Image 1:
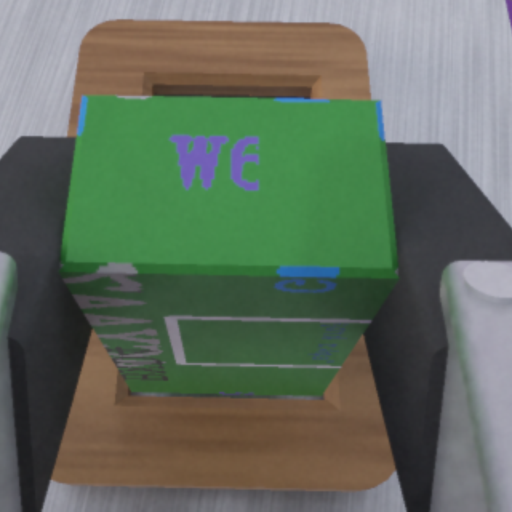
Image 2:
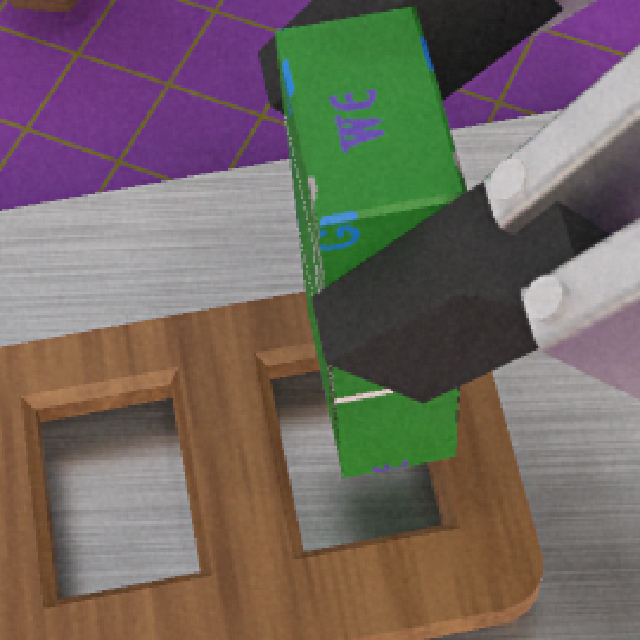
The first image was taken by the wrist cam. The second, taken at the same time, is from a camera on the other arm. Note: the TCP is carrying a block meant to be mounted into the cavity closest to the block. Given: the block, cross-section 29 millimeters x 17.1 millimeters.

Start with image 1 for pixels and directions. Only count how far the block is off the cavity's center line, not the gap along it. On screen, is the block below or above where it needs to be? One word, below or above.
below
